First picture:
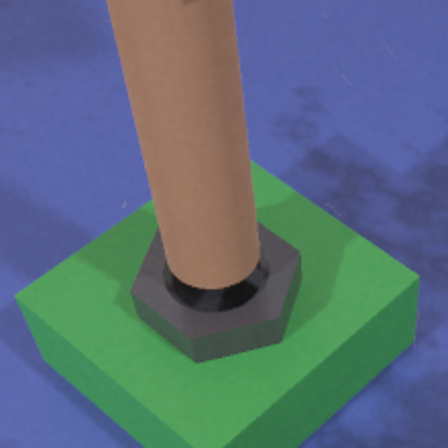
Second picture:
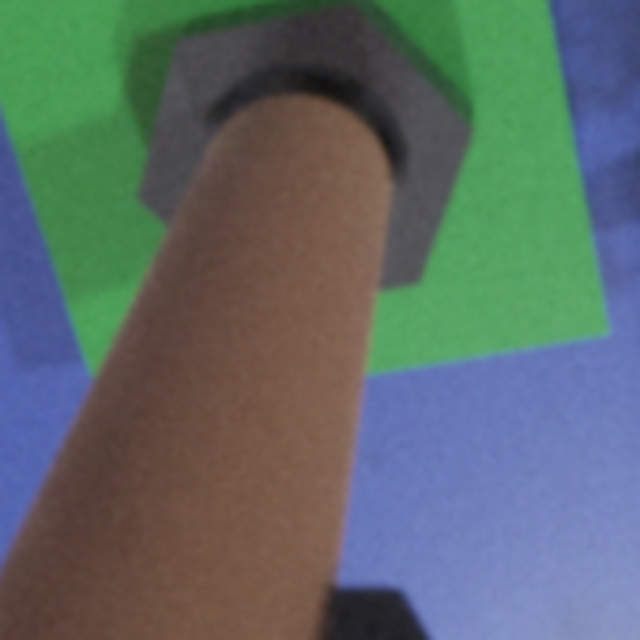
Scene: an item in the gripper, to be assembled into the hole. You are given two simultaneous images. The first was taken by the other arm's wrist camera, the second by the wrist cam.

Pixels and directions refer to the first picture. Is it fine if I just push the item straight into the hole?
Yes. It's lined up and straight, so guide it straight in.
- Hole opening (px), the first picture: (216, 271)
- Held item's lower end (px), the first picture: (213, 253)
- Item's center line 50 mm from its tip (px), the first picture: (187, 98)
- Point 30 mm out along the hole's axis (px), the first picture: (202, 189)
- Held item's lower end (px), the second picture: (296, 185)
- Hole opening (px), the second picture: (302, 165)
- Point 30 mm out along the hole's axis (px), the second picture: (273, 258)
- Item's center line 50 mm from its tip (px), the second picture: (239, 371)
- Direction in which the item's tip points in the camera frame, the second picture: [0.08, -0.36, 0.93]
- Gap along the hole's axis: 7.2 mm
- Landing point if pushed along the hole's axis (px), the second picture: (302, 165)
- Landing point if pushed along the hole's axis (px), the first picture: (216, 271)
